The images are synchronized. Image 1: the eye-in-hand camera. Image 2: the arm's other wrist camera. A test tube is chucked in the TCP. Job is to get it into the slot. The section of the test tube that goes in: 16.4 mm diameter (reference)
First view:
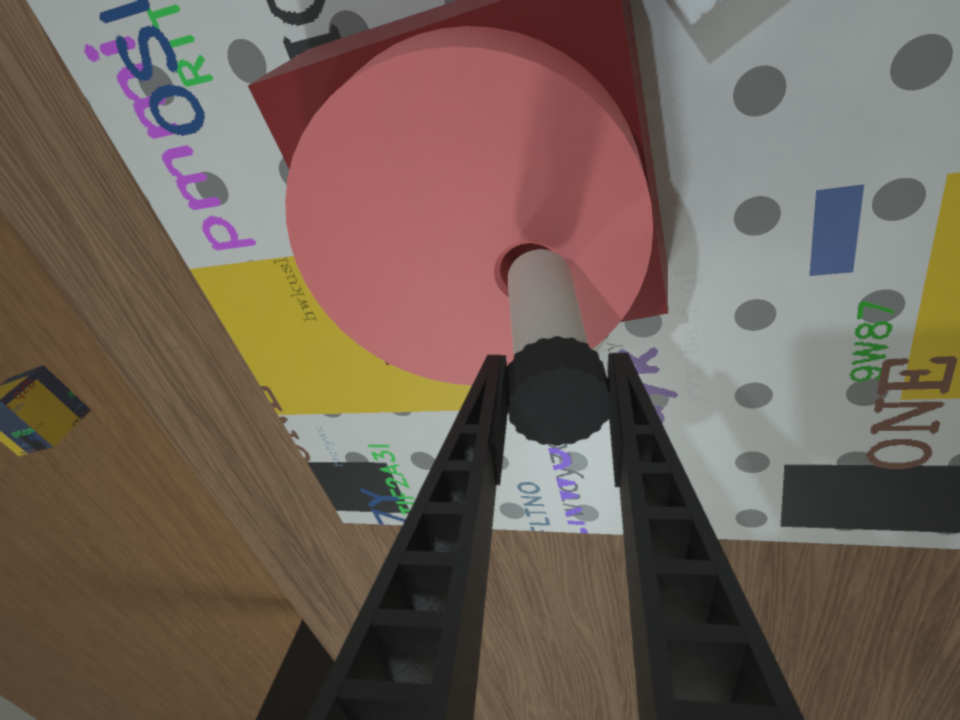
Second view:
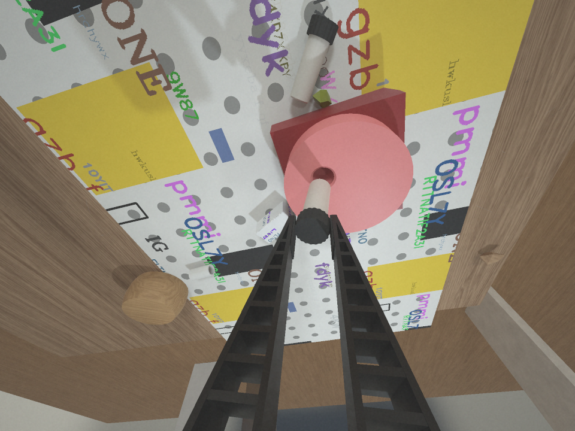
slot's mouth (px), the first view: (530, 273)
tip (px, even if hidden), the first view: (538, 275)
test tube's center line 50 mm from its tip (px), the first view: (559, 404)
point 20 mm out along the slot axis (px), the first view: (526, 313)
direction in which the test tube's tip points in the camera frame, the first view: [0.00, -0.61, 0.80]
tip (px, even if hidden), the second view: (319, 187)
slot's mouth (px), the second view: (323, 178)
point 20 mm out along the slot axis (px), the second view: (324, 191)
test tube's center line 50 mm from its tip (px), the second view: (311, 230)
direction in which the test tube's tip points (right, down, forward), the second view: [0.21, -0.60, 0.77]
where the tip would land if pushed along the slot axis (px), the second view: (319, 182)
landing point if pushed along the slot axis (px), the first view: (539, 260)
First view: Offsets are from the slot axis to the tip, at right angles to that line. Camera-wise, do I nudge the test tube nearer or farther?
farther
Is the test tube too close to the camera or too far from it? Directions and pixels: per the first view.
Too close
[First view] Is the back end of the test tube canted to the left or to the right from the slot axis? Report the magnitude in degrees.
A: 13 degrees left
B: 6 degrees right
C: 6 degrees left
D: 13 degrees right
B
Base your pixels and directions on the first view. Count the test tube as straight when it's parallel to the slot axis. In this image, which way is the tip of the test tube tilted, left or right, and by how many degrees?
Left, 6 degrees
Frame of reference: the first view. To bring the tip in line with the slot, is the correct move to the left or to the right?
left
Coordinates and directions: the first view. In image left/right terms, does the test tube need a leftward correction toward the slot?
Yes
